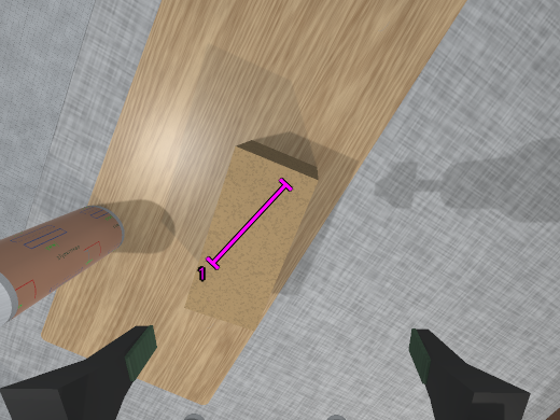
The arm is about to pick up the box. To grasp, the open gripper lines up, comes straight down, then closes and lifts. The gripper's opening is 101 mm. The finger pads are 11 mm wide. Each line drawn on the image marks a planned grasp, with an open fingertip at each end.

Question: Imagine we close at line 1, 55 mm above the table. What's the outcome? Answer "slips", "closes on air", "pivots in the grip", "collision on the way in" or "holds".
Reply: collision on the way in
